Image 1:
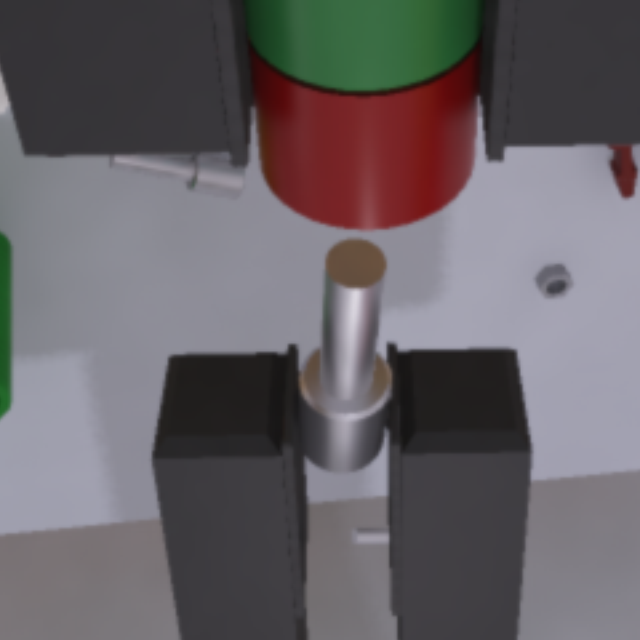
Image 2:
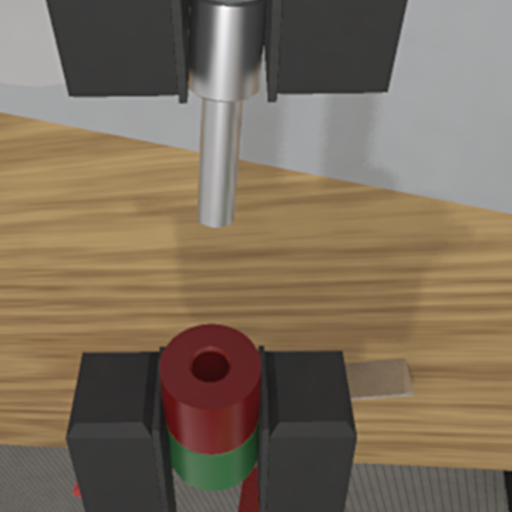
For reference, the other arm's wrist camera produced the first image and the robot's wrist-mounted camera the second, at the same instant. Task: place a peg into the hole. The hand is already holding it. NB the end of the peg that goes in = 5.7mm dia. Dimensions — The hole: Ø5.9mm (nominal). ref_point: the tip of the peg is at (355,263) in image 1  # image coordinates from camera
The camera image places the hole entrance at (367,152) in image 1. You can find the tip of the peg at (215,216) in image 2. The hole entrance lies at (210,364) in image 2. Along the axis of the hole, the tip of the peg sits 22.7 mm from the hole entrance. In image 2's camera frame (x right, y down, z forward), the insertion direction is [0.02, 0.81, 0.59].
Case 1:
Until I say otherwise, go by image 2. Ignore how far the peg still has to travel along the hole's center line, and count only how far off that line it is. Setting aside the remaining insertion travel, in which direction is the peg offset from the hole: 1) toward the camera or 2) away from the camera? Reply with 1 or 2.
2
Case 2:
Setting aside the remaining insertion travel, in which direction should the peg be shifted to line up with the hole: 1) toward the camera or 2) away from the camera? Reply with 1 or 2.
1
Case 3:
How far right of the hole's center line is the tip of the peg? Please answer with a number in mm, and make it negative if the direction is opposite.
1.6
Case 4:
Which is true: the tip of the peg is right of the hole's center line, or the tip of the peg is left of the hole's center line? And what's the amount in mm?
Right, 1.6 mm
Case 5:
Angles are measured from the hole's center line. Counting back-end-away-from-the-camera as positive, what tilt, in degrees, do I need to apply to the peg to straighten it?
-7 degrees
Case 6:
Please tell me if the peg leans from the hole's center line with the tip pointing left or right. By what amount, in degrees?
Left, 4°
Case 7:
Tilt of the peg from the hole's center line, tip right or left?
Left
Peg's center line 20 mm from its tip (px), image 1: (346,372)
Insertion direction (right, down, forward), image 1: [-0.02, -0.68, -0.73]
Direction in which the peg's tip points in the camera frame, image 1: [0.05, -0.58, -0.81]
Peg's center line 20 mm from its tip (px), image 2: (222,94)
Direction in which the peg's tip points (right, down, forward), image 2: [-0.05, 0.88, 0.48]
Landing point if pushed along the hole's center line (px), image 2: (218,317)
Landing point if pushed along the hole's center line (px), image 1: (349,71)
